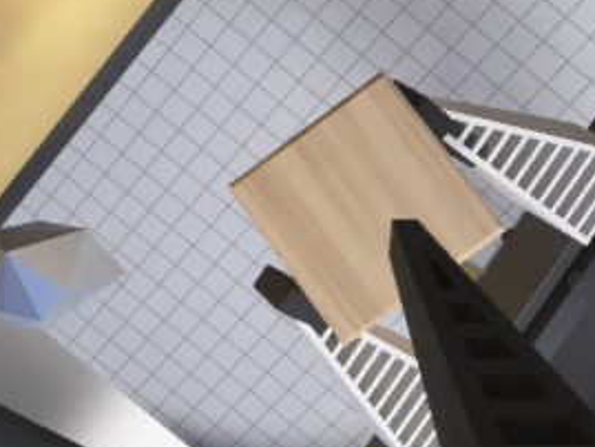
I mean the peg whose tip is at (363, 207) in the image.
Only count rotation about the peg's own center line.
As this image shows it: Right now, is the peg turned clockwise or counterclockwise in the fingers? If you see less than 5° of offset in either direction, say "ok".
Clockwise
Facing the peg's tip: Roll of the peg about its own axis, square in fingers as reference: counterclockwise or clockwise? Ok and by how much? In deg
19° clockwise
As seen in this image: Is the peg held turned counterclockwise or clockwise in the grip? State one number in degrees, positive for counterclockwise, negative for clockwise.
-19
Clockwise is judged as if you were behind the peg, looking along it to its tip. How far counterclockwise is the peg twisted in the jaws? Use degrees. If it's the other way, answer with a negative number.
19
